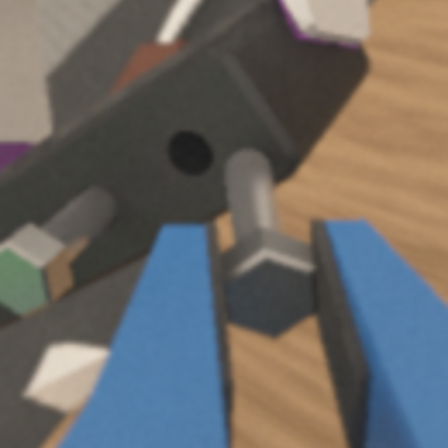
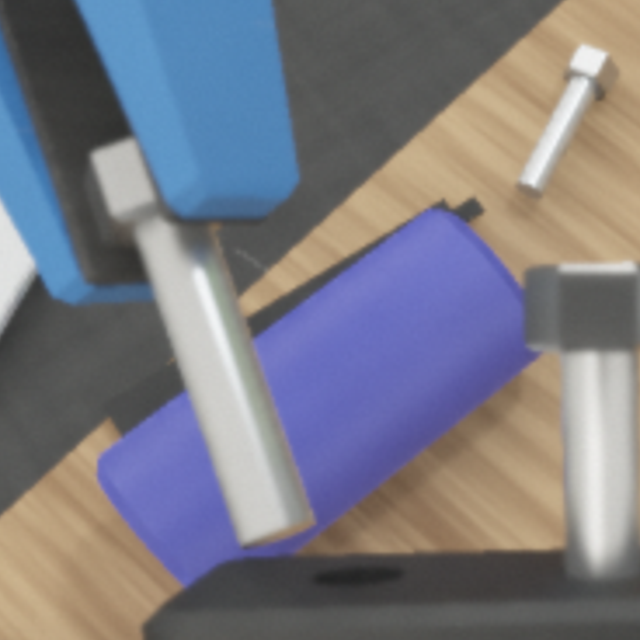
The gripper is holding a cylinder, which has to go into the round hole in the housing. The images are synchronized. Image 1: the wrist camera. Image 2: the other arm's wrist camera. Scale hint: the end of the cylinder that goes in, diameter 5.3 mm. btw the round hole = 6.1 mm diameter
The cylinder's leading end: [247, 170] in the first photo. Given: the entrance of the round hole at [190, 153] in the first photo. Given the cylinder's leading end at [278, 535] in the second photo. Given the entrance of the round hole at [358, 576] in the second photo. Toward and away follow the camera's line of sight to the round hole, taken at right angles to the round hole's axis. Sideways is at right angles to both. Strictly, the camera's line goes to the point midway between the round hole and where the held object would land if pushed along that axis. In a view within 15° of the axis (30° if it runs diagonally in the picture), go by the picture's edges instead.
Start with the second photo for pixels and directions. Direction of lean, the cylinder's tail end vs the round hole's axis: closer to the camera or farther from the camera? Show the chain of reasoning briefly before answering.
If it were straight, the cylinder would be seen about 80° from end-on
It's seen about 98° from end-on
Its tail end leans 98 - 80 = 18° farther from the camera, so its tip points closer to the camera
Answer: Farther
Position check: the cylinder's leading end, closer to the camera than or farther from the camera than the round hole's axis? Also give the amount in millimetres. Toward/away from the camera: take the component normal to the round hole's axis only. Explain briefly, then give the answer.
The second photo: tip at [278, 535], round hole at [358, 576]
The first photo: tip at [247, 170], round hole at [190, 153]
Let g be the gap along the axis, d the offset away from the second photo's camera, and s the offset to the right in the second photo
s ≈ -5.2 mm
In the second photo it looks 3.2 mm out along the axis: 0.98 g + 0.2 d + 0.01 s = 3.2
In the first photo it looks 6.2 mm across the axis (right is positive): 1.0 d + 0.01 s = 6.2
Solving: g = 2.0 mm, d = 6.3 mm
Answer: Farther, 6.3 mm
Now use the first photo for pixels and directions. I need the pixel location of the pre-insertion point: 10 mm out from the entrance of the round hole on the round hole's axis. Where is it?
[156, 186]
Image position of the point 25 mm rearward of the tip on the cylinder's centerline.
[266, 273]
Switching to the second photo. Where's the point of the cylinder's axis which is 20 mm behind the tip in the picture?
[190, 277]
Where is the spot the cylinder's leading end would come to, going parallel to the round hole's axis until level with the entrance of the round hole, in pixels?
[279, 563]
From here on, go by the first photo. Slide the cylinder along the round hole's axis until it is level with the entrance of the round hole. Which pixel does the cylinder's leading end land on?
[253, 163]
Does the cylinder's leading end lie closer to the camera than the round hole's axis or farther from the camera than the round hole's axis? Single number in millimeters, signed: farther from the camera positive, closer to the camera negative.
-5.0
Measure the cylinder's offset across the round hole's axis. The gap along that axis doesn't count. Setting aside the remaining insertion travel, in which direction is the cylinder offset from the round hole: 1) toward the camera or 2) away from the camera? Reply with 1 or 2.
1
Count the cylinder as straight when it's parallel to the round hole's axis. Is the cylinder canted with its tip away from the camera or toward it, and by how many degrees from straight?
Tip away from the camera, 16°
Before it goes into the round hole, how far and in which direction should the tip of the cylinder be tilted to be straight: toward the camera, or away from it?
16° toward the camera
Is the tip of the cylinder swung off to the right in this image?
No.
